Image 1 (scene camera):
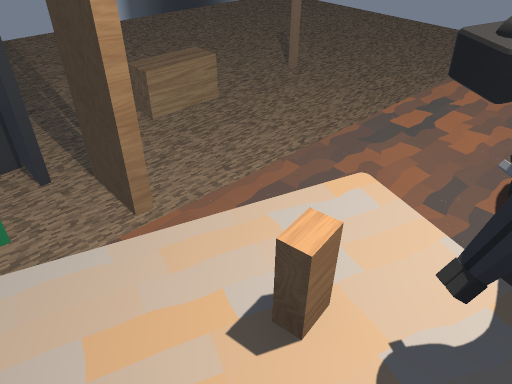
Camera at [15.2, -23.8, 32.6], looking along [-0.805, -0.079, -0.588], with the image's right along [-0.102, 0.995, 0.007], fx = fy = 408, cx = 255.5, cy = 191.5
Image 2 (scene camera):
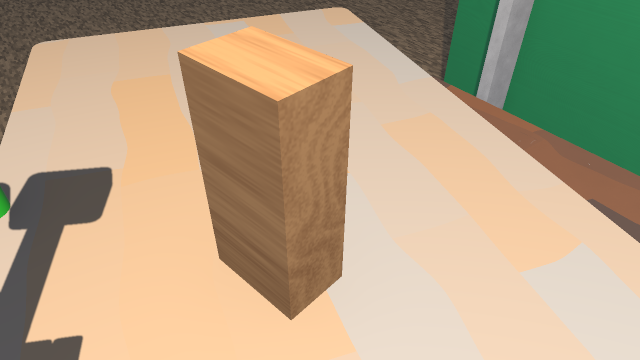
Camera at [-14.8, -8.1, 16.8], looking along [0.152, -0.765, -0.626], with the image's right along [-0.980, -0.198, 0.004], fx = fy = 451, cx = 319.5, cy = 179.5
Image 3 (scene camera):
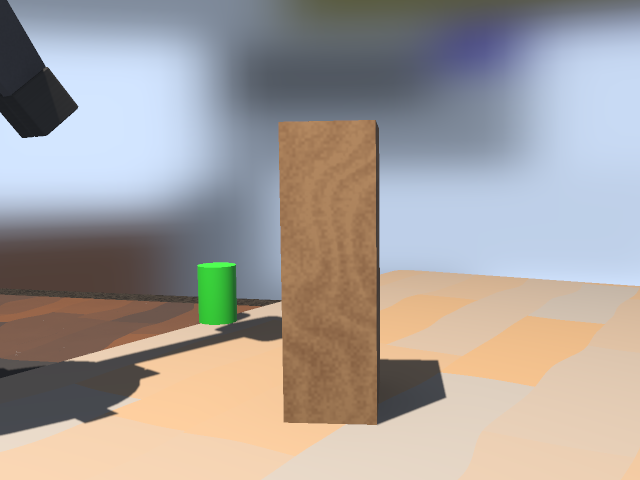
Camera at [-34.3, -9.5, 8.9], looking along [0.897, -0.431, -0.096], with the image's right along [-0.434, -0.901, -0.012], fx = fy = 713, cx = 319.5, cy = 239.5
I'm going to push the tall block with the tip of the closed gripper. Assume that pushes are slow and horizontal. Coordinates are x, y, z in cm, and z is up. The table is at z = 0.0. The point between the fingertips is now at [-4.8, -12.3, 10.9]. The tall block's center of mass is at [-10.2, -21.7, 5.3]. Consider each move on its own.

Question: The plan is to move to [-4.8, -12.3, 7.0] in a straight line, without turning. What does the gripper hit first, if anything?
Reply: Nothing

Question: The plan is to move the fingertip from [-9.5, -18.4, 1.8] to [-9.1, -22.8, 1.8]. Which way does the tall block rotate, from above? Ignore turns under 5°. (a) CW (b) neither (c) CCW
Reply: a

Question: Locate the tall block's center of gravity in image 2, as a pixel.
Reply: [272, 181]

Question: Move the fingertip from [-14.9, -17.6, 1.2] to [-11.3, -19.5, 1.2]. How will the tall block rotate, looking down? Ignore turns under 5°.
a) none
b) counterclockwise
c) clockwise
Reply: c

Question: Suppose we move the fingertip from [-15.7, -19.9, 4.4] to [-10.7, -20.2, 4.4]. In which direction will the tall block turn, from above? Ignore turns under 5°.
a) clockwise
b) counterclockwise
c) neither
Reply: a
